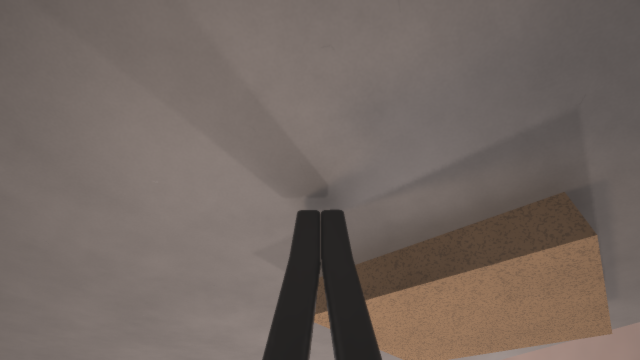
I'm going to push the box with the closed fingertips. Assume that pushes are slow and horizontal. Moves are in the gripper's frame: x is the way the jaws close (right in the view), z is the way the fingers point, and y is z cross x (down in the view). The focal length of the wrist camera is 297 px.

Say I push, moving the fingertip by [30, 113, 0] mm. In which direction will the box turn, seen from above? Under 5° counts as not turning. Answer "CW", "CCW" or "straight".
CCW
